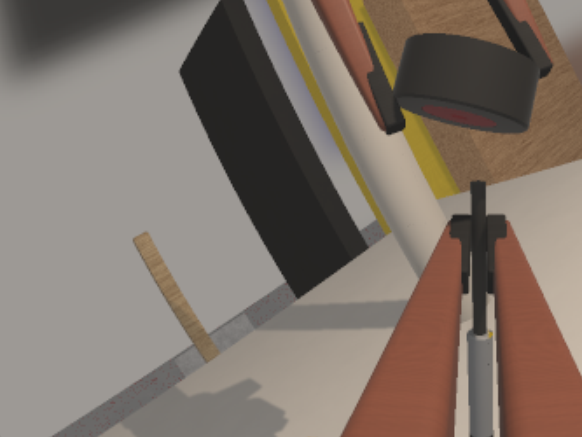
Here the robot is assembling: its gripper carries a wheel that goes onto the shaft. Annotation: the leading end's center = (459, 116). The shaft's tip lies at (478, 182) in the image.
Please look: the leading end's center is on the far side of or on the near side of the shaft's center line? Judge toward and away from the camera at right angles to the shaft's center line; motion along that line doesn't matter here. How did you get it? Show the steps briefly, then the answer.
Leading end at (459, 116), shaft at (478, 182)
Gap along the axis ≈ 18.3 mm
Pushed straight on, it lands at (459, 177)
Its miss has a component of 5.1 px to the far side
Scale that way ≈ 0.83 px/mm
Offset = 5.1 / 0.83 = 6.1 mm
=> Far side

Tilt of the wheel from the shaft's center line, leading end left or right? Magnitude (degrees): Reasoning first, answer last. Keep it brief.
Leading end at (459, 116)
10 mm back along its center line: (466, 84)
If it were straight, that would be at (458, 83)
The difference has a component of 7.6 px right
At about 3.38 px/mm, that's 7.6 / 3.38 = 2.2 mm
Its tail end leans asin(2.2 / 10) = 13° that way, so its leading end points left
=> 13° left

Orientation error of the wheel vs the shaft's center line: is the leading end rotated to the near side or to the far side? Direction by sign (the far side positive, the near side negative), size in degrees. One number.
-17
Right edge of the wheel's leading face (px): (527, 131)
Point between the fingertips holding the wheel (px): (473, 99)
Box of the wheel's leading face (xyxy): [390, 96, 528, 134]
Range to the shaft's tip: 15.0 cm
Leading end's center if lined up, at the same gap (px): (477, 119)
